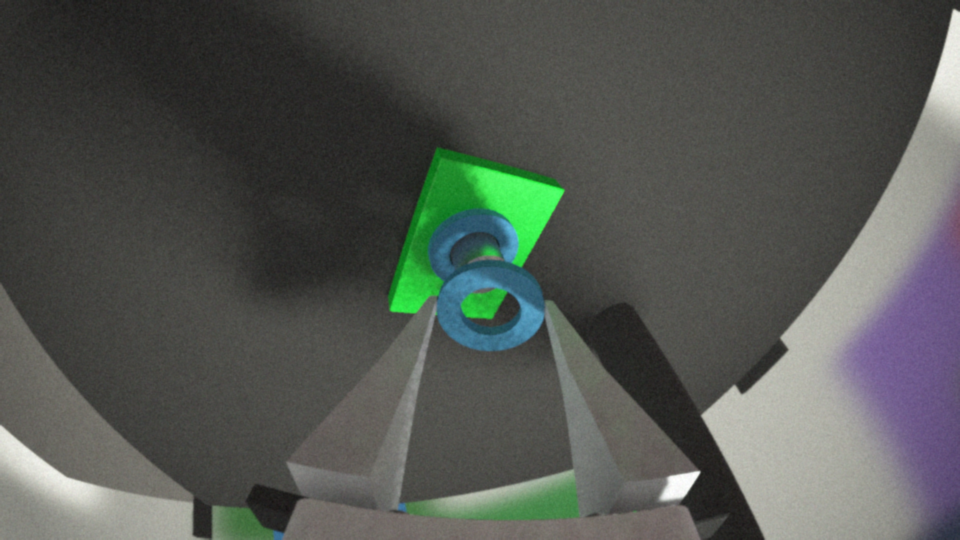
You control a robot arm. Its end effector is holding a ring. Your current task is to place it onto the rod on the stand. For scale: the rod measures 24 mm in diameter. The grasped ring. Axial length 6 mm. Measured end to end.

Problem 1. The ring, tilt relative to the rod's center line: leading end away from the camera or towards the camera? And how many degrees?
14.6° away
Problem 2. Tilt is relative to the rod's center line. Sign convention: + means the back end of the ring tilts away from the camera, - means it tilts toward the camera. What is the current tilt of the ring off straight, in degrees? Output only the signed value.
-14.6
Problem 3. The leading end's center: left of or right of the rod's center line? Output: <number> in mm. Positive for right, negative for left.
-1.8
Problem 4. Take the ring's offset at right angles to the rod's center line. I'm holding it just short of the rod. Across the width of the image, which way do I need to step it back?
To the right.
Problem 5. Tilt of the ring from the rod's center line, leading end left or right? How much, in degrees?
12.7° right
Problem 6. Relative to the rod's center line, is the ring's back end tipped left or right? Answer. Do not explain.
Left
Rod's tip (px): x=484, y=277
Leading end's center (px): x=490, y=304
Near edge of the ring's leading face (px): x=477, y=260
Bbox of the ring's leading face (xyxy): [438, 259, 543, 342]
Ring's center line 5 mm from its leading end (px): x=490, y=311
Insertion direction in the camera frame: [-0.25, -0.66, 0.71]
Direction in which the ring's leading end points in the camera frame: [0.03, -0.54, 0.84]
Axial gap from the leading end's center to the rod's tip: 16.6 mm
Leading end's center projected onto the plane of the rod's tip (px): x=480, y=278
